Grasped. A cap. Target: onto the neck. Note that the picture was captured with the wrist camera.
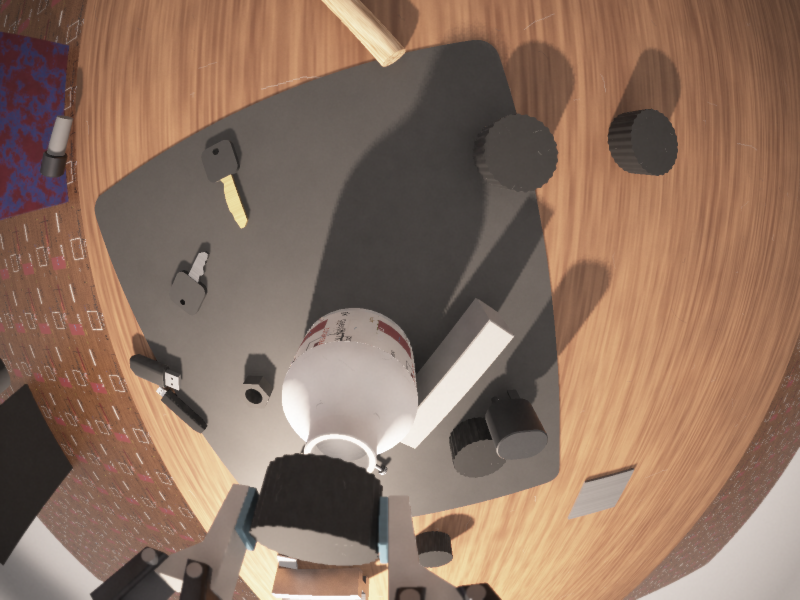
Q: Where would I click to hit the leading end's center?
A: (324, 483)
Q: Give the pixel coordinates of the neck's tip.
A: (339, 459)
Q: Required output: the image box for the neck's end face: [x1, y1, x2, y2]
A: [304, 434, 374, 481]
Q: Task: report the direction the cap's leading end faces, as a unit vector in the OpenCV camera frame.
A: [0.03, -0.56, 0.83]
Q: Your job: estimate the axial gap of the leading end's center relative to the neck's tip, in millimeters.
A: 28 mm
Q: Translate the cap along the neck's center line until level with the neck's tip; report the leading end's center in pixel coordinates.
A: (334, 428)
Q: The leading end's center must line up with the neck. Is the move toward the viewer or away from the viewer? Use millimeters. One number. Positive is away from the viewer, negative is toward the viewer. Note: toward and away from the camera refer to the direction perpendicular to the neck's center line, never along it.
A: 17
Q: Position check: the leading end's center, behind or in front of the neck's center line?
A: In front
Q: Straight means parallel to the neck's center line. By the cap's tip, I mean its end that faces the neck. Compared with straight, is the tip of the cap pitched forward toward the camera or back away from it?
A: The tip is pitched forward toward the camera.
